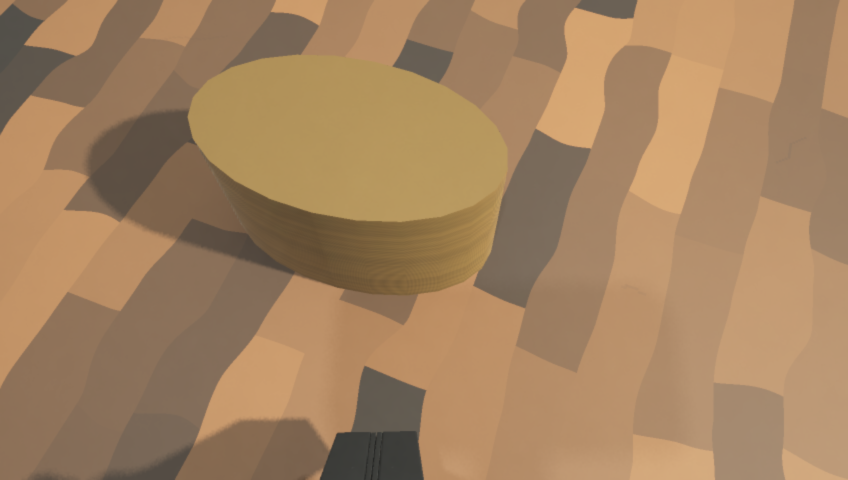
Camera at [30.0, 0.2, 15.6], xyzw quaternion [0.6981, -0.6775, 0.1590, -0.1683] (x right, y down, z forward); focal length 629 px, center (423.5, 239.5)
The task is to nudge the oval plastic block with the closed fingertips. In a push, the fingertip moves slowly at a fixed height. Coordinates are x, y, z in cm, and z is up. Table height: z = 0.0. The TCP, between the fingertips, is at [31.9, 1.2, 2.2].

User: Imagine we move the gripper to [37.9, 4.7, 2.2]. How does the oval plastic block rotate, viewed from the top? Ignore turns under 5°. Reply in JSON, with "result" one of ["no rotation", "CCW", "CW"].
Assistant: {"result": "CW"}

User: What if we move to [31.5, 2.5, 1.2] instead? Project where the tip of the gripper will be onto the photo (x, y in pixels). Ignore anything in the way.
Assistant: [321, 478]

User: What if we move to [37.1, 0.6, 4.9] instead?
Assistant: [414, 167]

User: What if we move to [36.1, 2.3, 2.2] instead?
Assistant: [342, 265]
